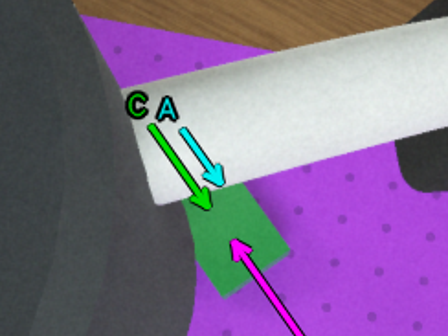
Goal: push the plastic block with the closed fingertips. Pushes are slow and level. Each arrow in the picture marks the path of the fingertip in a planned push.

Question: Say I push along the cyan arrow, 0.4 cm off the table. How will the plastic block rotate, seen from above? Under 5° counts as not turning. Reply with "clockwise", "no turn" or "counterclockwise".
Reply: clockwise
